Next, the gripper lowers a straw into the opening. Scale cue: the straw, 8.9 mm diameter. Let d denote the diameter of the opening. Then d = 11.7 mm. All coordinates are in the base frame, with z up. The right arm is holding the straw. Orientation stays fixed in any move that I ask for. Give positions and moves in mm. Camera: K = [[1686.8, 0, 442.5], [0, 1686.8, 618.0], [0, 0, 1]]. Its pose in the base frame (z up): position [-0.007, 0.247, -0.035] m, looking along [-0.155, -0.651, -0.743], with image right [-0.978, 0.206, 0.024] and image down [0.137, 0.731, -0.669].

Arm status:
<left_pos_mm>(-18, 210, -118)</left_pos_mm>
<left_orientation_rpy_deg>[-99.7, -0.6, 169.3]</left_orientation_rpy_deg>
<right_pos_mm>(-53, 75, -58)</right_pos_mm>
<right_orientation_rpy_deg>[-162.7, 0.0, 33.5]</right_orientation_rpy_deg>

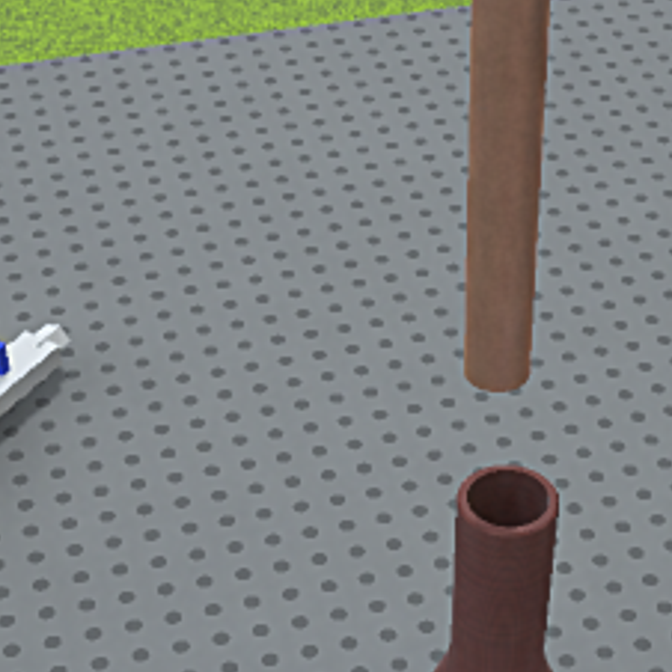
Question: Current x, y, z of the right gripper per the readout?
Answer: (-53, 75, -58)
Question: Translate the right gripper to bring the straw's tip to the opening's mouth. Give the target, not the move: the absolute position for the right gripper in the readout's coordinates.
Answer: (-55, 79, -78)
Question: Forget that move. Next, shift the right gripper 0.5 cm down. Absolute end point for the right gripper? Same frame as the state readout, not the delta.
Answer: (-53, 75, -63)
